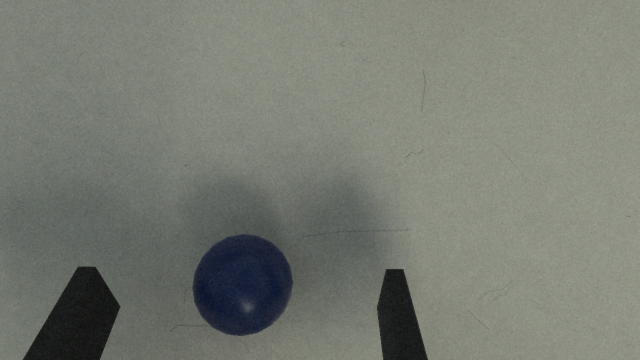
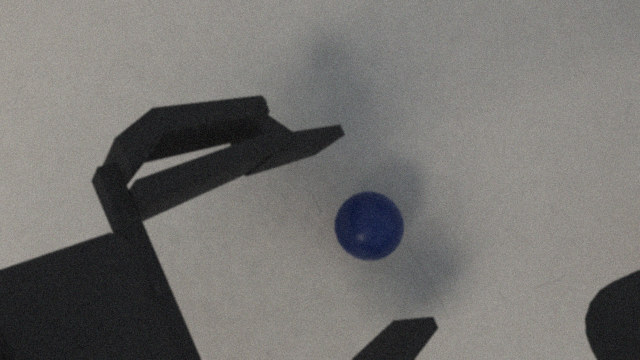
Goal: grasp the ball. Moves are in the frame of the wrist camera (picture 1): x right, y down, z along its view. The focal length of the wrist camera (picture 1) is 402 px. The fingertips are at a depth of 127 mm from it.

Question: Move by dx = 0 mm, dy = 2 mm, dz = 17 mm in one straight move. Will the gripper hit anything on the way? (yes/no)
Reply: yes
